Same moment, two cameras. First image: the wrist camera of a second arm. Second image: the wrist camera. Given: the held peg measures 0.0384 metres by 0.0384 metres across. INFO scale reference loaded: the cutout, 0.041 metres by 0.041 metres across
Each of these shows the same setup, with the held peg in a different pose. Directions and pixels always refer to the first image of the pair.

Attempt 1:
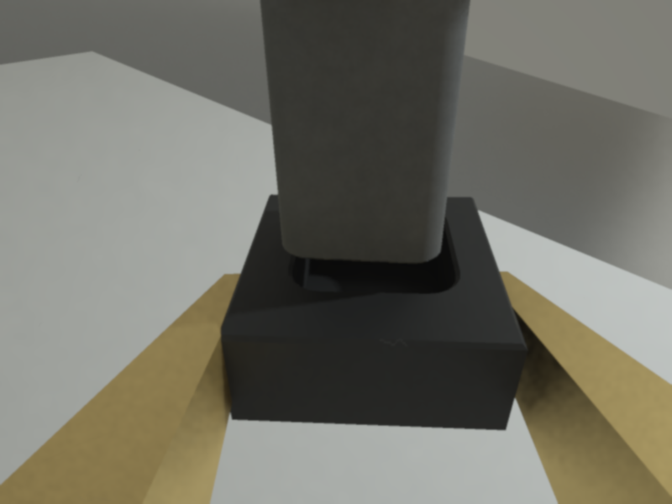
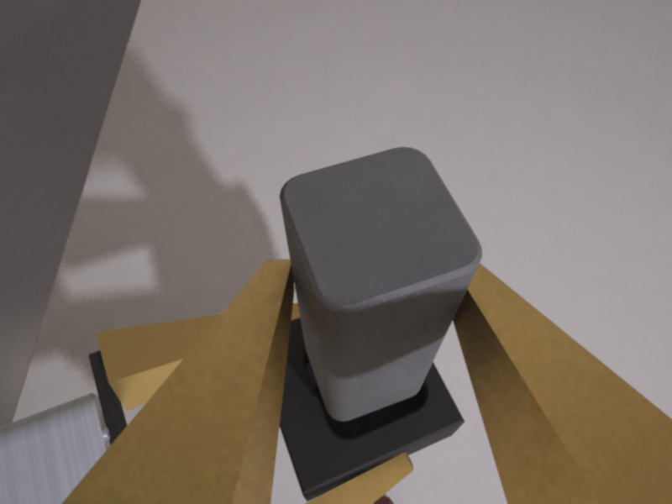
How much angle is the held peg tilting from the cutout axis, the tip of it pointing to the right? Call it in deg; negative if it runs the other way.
0
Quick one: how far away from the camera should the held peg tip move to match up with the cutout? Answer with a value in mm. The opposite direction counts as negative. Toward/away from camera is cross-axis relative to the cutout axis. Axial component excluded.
-0.1
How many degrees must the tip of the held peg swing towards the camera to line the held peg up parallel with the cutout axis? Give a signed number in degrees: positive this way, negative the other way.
0
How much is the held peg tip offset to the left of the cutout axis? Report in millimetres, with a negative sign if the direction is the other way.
2.7
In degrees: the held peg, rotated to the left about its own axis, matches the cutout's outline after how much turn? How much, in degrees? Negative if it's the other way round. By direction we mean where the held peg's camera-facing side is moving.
-3
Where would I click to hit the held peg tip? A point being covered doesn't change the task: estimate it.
(363, 221)
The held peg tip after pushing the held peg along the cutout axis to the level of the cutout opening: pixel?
(363, 242)

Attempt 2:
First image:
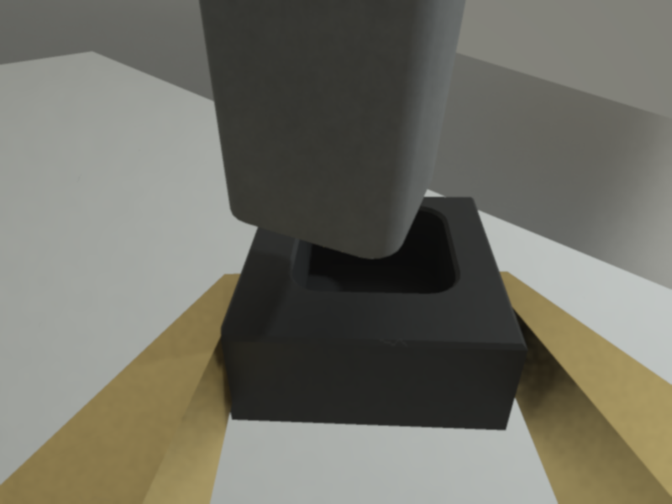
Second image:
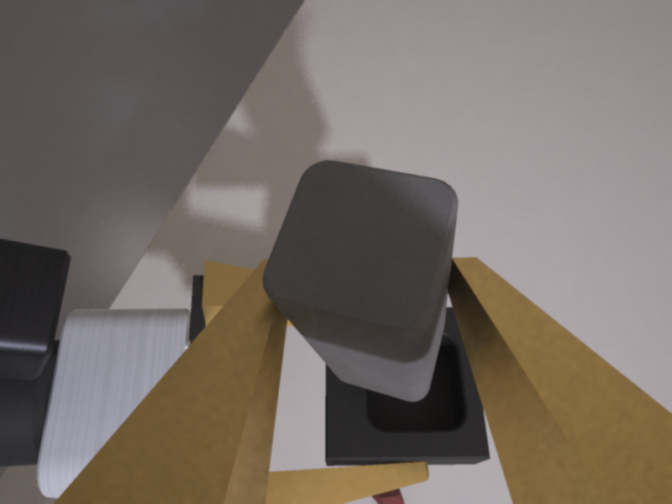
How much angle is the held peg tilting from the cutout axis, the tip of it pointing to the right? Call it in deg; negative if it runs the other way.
-3
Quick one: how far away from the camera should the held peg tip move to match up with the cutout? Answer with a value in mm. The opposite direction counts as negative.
11.6
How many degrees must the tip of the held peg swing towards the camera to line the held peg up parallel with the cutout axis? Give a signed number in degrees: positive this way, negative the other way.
9
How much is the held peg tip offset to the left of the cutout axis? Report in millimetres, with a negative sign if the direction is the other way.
9.3
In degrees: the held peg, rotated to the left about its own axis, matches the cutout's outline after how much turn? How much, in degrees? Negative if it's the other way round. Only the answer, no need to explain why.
-18
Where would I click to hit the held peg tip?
(336, 192)
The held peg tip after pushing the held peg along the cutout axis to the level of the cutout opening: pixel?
(337, 267)
